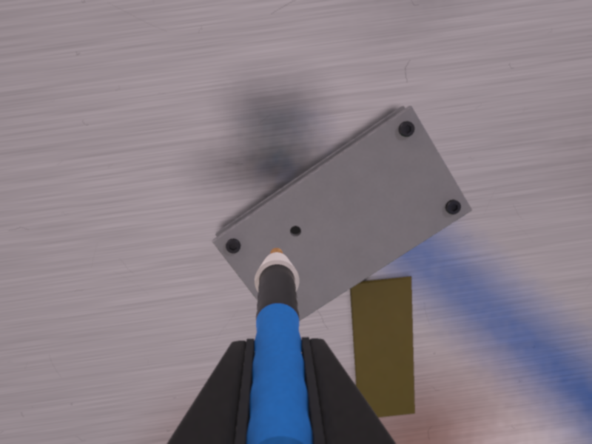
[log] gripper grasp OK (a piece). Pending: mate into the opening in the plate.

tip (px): (276, 253)
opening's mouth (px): (295, 231)
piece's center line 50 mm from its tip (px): (278, 344)
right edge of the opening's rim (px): (301, 230)
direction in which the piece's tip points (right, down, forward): [-0.05, -0.26, 0.97]
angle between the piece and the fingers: 0 degrees
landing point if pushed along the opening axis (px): (276, 227)
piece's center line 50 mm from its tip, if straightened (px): (276, 342)

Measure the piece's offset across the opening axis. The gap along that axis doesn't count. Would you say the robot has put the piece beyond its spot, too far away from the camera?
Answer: No

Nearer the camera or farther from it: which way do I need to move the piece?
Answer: Farther from it.

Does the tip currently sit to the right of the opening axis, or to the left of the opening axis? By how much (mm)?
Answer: left, 6.6 mm

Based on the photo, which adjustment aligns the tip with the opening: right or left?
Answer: right

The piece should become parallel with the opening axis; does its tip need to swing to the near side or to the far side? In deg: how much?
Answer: far side, 1 degree
